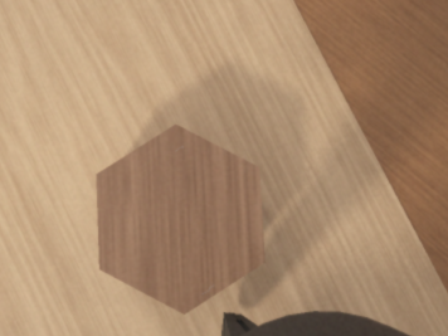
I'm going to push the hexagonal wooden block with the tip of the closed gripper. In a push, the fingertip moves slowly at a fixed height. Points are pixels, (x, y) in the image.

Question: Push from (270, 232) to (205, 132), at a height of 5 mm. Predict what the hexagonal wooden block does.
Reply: It slides, and turns counterclockwise by about 25° (seen from above).
